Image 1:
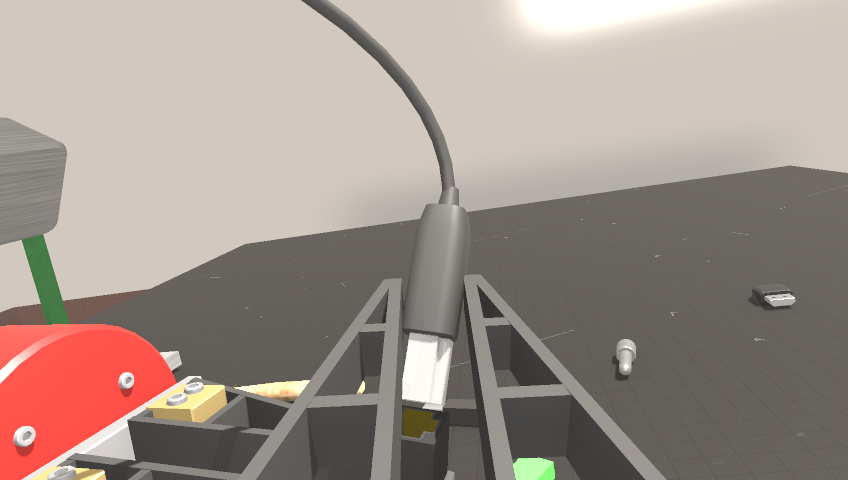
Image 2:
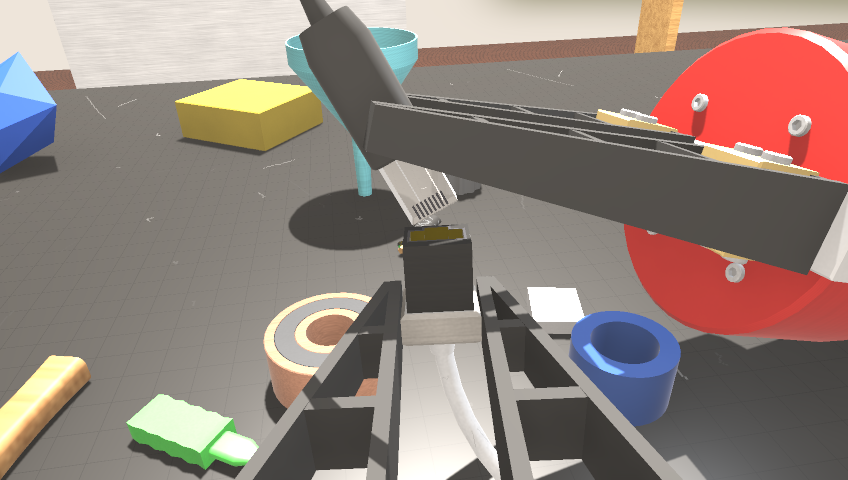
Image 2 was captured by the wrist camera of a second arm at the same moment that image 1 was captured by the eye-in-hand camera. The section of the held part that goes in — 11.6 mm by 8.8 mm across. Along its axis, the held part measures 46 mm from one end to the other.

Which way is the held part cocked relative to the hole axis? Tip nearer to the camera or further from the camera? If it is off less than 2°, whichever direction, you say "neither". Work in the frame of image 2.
neither
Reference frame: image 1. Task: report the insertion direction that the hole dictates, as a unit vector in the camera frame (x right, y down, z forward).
[-0.03, 0.98, 0.22]
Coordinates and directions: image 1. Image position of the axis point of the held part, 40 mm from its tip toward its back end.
[444, 235]
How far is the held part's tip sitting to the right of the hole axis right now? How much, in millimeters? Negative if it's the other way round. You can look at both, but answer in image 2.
-0.1
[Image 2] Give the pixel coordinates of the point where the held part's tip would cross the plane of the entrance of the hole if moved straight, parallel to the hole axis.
[436, 232]
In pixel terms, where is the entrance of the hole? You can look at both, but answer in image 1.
[411, 422]
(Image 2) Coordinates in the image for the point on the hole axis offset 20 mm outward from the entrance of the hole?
[432, 147]
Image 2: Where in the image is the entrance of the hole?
[436, 234]
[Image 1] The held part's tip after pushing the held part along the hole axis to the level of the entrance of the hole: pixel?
[418, 423]
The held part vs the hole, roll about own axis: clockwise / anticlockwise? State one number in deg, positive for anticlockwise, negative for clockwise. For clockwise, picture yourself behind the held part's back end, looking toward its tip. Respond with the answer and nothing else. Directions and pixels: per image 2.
1.2
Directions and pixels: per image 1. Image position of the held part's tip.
[419, 401]
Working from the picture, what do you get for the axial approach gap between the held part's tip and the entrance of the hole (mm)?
5.5 mm
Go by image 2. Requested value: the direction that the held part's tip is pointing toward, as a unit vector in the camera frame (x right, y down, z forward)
[0.50, 0.82, 0.29]
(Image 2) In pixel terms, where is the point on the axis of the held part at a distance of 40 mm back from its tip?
[340, 49]
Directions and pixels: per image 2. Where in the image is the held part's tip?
[434, 209]
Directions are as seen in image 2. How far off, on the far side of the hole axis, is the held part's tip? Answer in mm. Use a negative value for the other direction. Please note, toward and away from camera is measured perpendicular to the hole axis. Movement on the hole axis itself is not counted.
1.7
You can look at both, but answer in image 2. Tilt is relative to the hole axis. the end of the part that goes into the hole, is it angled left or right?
right
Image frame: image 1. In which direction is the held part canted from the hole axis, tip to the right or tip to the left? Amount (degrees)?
Left, 7.3°
